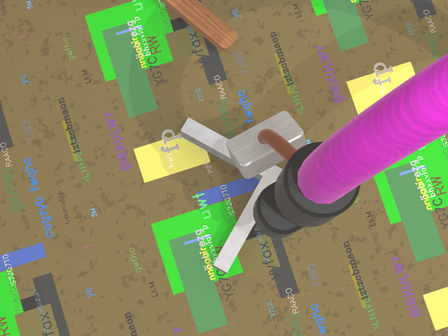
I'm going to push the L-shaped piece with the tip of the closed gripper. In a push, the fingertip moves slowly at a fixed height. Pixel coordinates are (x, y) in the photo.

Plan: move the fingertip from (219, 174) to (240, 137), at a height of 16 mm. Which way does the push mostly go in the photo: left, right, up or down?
up

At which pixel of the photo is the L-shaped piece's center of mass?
(237, 187)

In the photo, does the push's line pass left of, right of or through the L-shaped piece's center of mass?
Left of it

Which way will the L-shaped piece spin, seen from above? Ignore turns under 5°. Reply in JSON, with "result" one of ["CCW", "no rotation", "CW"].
{"result": "CW"}
